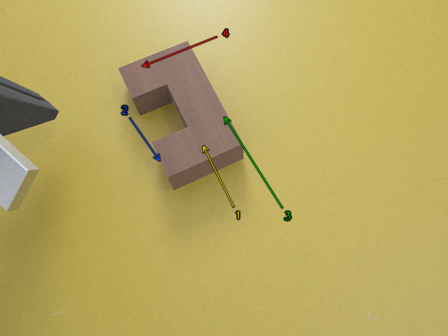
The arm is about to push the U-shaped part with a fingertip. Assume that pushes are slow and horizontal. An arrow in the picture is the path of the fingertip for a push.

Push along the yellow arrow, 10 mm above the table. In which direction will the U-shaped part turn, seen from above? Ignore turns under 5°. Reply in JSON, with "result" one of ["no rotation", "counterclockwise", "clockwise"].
{"result": "no rotation"}
